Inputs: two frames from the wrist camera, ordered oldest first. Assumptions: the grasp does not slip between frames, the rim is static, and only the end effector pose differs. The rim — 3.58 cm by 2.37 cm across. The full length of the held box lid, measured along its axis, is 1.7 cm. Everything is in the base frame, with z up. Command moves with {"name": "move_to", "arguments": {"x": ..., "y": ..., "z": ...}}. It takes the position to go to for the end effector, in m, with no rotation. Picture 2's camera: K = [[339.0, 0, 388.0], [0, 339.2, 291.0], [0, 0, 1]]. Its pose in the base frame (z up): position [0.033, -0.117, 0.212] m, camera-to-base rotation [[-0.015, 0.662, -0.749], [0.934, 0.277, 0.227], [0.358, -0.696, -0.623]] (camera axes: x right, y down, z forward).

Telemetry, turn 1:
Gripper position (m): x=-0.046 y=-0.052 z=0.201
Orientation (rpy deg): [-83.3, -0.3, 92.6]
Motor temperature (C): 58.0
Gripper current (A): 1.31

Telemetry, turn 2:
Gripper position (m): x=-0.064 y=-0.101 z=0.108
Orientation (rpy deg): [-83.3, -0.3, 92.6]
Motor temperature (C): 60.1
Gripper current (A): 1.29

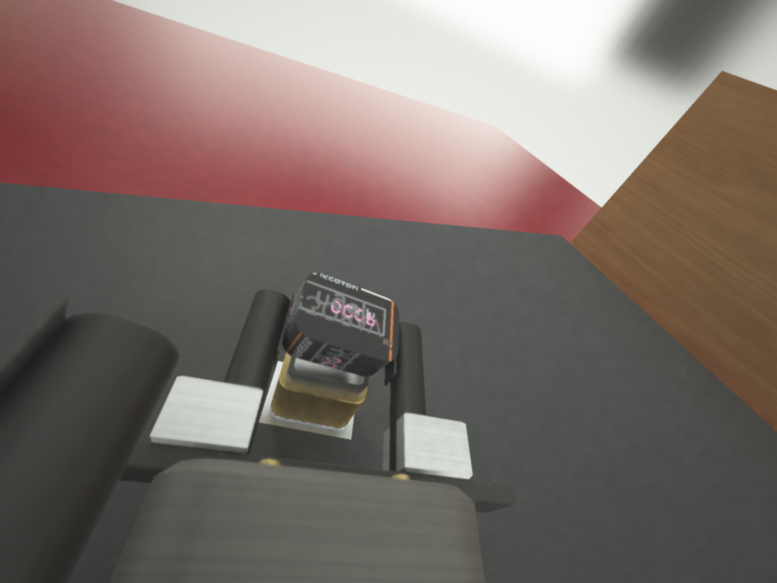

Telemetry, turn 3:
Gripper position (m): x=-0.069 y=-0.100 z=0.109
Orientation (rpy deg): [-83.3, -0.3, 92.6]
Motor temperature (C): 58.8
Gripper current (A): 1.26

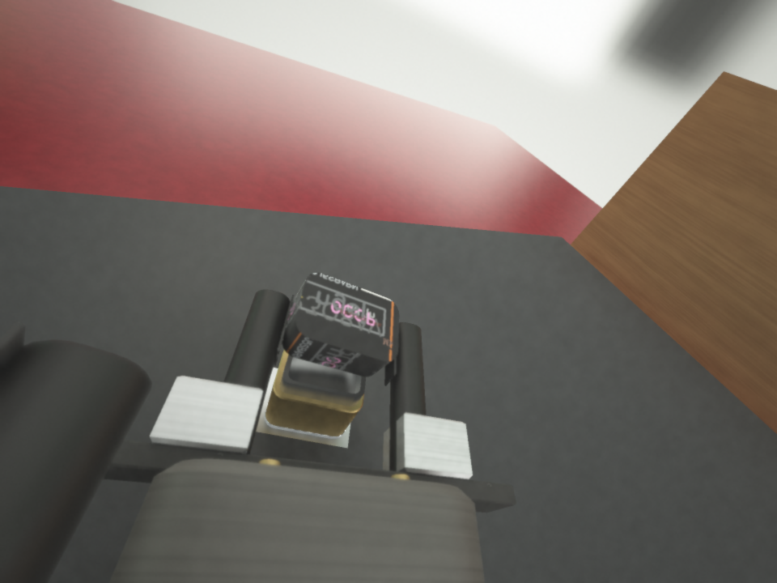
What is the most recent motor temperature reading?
58.8 C

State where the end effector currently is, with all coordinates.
x=-0.069 y=-0.100 z=0.109
